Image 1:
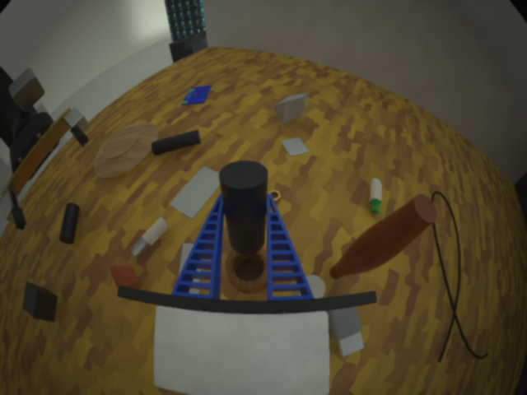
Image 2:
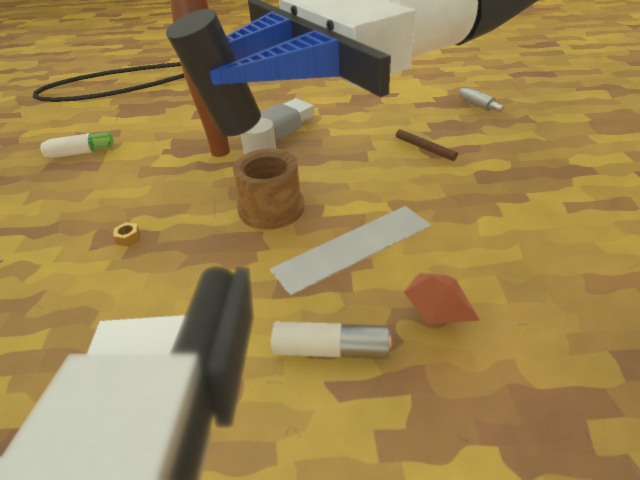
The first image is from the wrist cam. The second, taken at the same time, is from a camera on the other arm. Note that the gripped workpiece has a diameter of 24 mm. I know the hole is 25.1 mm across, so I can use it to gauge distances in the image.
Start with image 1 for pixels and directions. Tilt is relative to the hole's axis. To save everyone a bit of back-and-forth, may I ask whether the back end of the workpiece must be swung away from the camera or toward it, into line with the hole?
Toward

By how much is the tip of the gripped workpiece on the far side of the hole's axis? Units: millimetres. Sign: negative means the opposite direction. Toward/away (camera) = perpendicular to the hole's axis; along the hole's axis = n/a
+10.3

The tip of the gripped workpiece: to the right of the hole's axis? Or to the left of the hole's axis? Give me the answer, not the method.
right

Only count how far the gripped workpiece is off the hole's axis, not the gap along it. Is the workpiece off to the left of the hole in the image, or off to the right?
It's off to the right.
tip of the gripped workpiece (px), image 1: (247, 239)
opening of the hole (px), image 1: (248, 265)
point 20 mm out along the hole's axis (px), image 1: (246, 258)
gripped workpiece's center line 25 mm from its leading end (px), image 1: (245, 213)
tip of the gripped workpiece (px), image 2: (239, 121)
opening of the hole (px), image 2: (265, 164)
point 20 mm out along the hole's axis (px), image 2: (260, 133)
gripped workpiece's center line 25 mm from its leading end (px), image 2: (219, 79)
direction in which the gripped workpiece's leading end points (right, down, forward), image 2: [0.28, 0.62, 0.73]
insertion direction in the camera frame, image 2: [0.05, 0.75, 0.66]
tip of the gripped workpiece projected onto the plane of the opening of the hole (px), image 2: (248, 170)
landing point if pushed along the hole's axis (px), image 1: (249, 252)

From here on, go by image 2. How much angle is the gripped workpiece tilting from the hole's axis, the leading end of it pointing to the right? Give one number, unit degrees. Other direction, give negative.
+15

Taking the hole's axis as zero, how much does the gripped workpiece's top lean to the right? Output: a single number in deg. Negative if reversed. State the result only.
-15

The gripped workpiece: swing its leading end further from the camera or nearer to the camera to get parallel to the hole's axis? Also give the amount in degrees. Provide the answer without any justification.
nearer, 6 degrees

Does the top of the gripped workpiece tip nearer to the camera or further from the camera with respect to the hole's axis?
nearer
